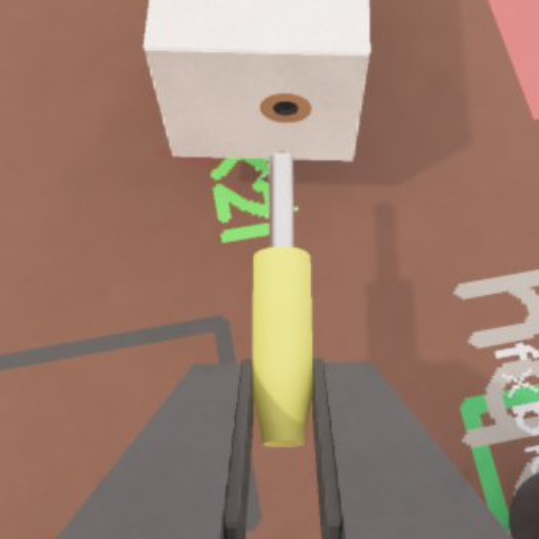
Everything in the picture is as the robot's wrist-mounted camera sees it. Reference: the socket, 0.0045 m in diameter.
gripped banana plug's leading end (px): [281, 155]
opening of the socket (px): [285, 108]
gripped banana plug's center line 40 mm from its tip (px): [282, 401]
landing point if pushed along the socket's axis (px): [283, 98]
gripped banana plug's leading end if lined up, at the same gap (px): [283, 164]
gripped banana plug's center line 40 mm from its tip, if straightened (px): [272, 400]

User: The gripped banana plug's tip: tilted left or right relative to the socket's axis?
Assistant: left

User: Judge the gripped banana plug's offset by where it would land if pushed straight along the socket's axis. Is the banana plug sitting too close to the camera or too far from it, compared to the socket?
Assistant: Too close

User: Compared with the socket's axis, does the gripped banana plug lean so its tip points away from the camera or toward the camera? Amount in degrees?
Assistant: toward, 1°

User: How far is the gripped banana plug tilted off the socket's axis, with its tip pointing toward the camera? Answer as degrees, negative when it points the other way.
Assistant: +1
